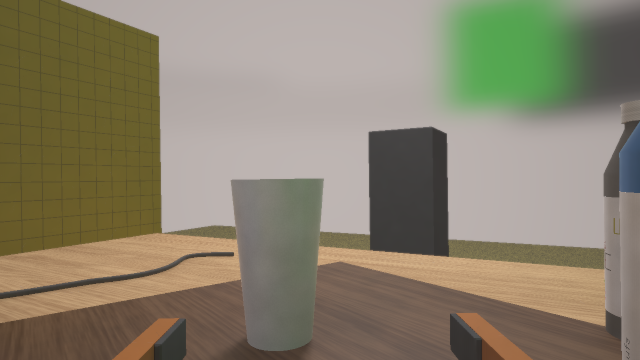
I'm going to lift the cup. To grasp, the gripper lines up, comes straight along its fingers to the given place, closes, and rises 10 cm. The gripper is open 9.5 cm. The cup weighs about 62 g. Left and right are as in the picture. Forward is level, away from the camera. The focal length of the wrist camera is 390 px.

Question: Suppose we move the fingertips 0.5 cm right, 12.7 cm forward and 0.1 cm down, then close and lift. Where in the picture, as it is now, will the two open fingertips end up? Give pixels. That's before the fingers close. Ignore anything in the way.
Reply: (257, 263) and (395, 260)

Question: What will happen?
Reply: A finger hits the cup on the way in.

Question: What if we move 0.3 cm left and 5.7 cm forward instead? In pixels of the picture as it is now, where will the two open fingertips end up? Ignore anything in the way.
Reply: (219, 290) and (407, 287)

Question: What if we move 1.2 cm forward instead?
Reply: (196, 323) and (439, 319)

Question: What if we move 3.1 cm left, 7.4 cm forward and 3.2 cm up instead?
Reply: (175, 224) and (348, 221)

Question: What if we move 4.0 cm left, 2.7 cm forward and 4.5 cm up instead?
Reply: (112, 206) and (334, 203)

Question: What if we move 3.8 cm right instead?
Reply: (293, 334) and (555, 329)

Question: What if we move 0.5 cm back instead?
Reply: (181, 341) and (453, 336)

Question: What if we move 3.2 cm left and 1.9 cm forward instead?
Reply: (123, 318) and (356, 314)
